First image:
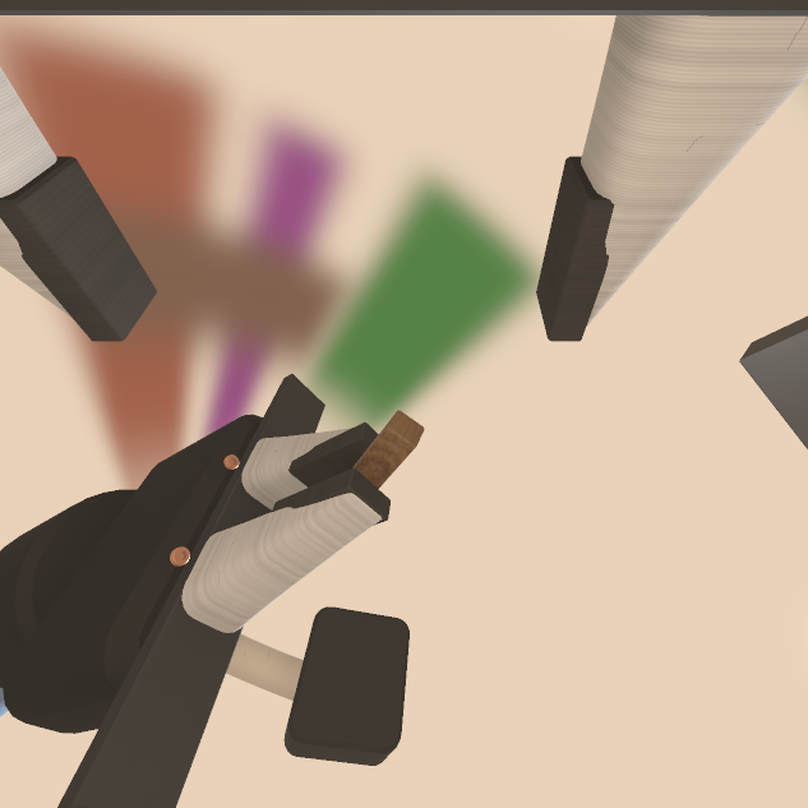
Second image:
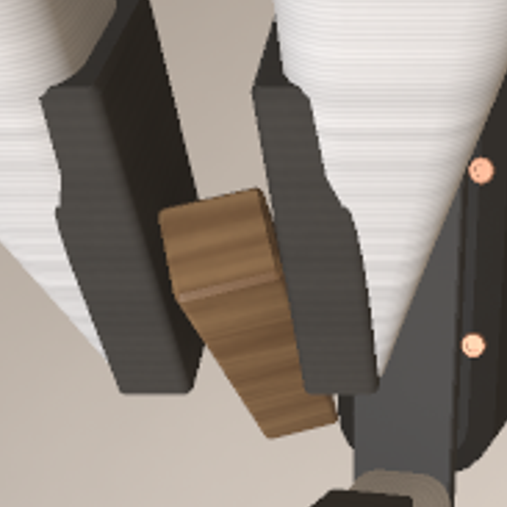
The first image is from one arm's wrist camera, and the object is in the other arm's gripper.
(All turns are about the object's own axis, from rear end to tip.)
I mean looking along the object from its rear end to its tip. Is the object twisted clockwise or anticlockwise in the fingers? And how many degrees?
15° anticlockwise
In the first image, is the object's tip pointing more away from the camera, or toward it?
Toward
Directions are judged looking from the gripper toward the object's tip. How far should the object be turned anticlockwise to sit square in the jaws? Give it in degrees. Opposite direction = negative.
-15
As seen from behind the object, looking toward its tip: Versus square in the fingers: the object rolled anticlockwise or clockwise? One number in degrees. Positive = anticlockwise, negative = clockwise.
15
